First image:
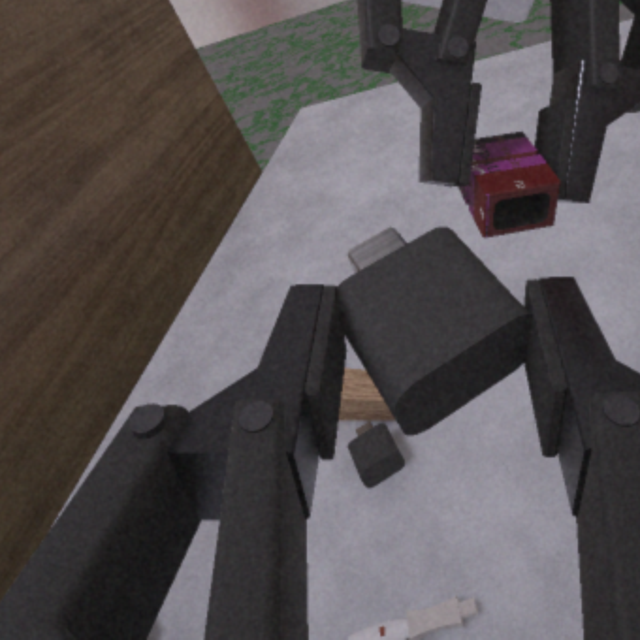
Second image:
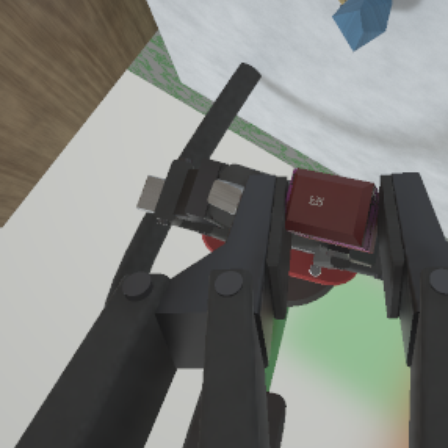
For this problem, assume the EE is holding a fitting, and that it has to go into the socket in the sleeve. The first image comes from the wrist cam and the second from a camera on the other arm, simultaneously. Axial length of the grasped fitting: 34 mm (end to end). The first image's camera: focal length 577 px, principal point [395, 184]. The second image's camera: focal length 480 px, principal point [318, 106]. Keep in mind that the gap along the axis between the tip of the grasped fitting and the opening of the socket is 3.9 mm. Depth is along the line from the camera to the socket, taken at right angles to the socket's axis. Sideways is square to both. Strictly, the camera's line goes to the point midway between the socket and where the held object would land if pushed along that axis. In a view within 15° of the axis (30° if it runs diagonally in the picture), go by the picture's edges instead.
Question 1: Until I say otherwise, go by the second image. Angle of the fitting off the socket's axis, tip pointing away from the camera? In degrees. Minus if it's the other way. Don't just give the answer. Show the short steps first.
Tip at [224, 196]
10 mm back along its center line: [247, 201]
If it were straight, that would be at [237, 202]
The difference has a component of 9.2 px toward the camera
At about 3.22 px/mm, that's 9.2 / 3.22 = 2.9 mm
Its tail end leans asin(2.9 / 10) = 17° that way, so its tip points away from the camera
So: 17

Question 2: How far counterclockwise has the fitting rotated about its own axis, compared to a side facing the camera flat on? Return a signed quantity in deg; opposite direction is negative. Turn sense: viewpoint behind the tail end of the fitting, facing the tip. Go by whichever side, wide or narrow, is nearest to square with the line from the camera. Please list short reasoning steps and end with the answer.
Across its tip, its midline runs from [219, 208] to [228, 184]
Square to the camera, that would run from [221, 208] to [227, 183]
So it's rolled about 8° counterclockwise
So: 8

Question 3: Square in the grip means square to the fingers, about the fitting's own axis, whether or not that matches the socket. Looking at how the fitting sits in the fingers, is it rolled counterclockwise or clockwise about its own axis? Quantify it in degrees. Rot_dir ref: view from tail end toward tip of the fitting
Counterclockwise, 7 deg

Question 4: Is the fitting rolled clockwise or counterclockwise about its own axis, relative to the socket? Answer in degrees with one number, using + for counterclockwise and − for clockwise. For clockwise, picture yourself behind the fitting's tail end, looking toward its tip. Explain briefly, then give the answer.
Across its tip, its midline runs from [219, 208] to [228, 184]
Matched to the socket, that would run from [221, 208] to [227, 183]
So it's rolled about 9° counterclockwise
So: 9

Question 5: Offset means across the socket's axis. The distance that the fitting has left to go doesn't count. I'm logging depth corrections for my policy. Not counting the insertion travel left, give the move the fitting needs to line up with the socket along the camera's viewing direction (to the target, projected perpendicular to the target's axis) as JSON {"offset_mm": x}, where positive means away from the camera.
{"offset_mm": -32.8}

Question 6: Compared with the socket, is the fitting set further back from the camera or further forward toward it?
Further back

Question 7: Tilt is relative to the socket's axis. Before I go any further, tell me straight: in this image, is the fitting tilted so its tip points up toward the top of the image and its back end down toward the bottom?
No

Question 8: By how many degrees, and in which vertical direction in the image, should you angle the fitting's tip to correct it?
9° up

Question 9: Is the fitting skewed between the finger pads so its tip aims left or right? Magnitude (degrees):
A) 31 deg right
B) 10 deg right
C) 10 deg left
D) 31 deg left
D
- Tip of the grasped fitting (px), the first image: [373, 248]
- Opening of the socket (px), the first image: [521, 211]
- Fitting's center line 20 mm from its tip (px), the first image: [424, 316]
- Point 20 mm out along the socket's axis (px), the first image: [559, 274]
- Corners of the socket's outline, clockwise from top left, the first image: [494, 201], [551, 191], [547, 221], [492, 231]
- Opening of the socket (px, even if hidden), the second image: [343, 219]
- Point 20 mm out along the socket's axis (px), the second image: [355, 227]
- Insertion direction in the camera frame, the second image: [-0.21, -0.34, -0.92]
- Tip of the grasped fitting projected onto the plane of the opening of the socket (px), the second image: [218, 193]
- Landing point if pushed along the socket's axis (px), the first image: [369, 236]
